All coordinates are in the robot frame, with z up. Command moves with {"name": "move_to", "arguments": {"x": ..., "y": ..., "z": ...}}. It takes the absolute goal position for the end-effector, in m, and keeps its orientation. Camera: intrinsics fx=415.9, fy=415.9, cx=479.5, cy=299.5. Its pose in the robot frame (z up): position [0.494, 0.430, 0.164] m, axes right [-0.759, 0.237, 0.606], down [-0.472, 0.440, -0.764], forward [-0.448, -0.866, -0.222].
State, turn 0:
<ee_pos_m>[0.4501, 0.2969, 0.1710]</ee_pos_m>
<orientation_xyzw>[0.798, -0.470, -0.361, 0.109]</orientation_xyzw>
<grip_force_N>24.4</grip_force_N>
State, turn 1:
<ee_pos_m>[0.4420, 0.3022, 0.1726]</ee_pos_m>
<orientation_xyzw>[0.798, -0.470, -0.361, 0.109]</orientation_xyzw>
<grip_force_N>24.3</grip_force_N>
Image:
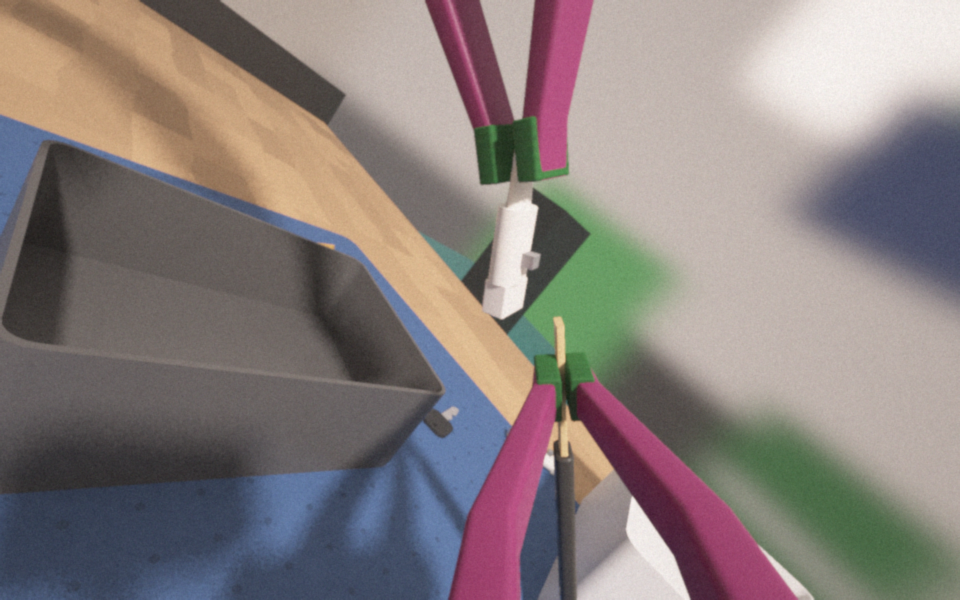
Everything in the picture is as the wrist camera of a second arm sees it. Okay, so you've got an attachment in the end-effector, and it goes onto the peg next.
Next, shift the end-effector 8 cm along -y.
{"name": "move_to", "arguments": {"x": 0.4420, "y": 0.2222, "z": 0.1726}}

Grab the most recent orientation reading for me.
[0.798, -0.470, -0.361, 0.109]

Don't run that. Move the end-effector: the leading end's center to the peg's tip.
{"name": "move_to", "arguments": {"x": 0.4292, "y": 0.3157, "z": 0.1830}}
